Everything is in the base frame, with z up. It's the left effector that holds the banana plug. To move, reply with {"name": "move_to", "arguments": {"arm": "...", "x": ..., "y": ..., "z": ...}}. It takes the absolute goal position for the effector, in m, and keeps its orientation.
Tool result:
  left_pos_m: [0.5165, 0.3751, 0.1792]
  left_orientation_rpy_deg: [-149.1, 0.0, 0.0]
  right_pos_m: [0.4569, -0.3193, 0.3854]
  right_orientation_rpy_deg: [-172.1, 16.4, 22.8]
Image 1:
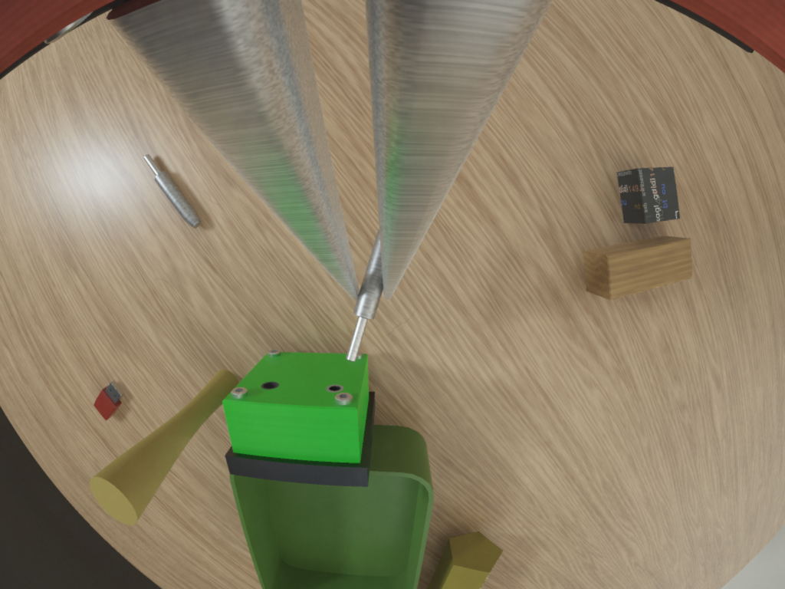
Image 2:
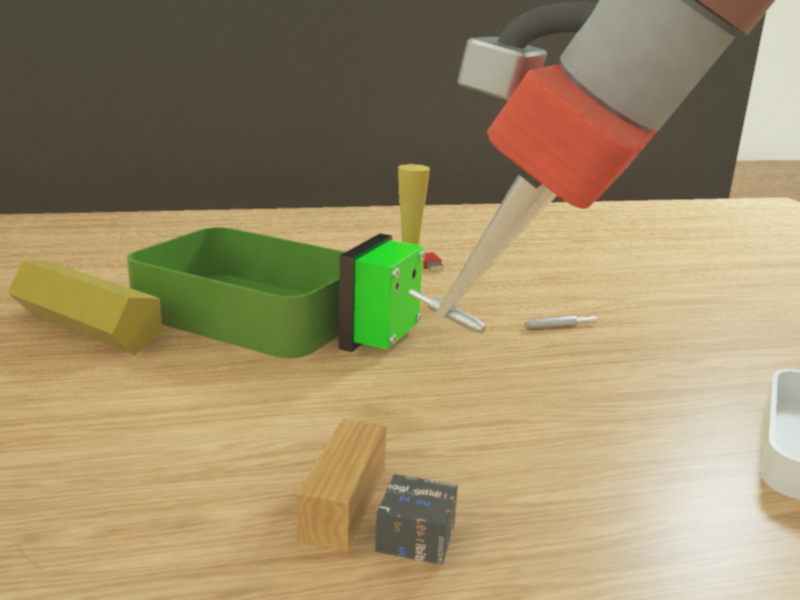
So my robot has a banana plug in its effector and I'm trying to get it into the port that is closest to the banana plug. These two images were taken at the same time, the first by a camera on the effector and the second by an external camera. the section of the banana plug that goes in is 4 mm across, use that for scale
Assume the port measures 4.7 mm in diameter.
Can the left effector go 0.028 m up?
{"name": "move_to", "arguments": {"arm": "left", "x": 0.5165, "y": 0.3751, "z": 0.2072}}
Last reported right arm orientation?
[-172.1, 16.4, 22.8]
